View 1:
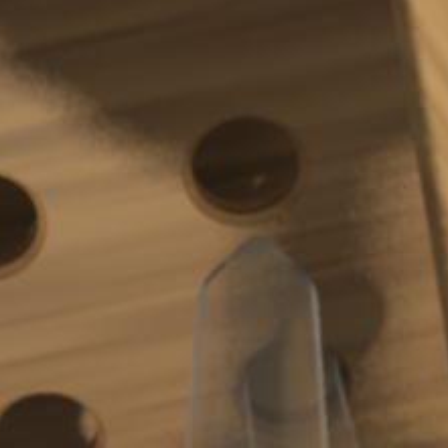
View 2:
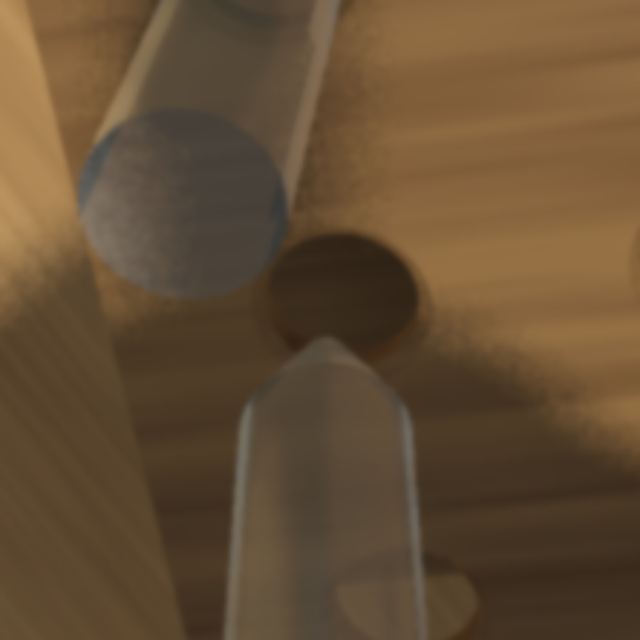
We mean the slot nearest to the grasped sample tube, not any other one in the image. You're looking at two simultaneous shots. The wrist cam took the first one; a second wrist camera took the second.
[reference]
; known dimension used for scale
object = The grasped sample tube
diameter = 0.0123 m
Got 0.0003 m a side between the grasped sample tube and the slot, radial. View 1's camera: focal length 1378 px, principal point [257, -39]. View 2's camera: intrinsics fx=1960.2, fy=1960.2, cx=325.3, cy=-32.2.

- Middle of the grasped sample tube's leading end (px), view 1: [257, 247]
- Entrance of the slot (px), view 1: [246, 170]
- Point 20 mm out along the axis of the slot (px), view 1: [262, 264]
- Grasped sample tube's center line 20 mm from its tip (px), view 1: [257, 360]
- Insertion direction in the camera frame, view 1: [-0.09, -0.34, 0.94]
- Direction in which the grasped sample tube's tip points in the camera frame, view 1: [0.00, -0.34, 0.94]
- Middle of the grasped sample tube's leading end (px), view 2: [325, 354]
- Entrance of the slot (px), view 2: [341, 308]
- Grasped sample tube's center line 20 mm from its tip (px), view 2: [325, 513]
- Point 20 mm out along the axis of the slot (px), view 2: [318, 448]
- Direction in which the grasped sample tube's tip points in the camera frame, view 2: [0.00, -0.34, 0.94]
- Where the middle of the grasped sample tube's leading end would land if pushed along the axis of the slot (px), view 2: [339, 277]
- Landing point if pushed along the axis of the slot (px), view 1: [247, 192]
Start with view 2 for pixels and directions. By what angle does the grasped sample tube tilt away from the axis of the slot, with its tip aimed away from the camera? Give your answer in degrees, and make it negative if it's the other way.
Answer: 1
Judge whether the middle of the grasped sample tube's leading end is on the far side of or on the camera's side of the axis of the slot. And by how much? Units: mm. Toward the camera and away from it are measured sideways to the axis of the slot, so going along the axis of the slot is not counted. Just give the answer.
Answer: 2.9 mm to the camera's side
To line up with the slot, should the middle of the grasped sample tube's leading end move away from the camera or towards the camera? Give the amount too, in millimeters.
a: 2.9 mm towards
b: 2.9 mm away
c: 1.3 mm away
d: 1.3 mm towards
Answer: b
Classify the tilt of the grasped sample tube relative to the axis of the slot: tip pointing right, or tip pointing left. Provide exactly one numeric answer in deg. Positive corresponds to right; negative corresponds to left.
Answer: -5
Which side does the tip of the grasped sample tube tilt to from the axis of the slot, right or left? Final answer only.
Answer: Left
